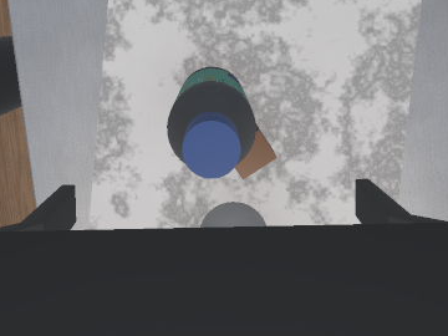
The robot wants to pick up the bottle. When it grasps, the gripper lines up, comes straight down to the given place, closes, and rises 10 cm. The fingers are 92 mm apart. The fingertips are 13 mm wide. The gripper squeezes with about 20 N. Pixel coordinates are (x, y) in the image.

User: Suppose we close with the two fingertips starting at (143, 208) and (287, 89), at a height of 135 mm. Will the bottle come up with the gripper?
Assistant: Yes
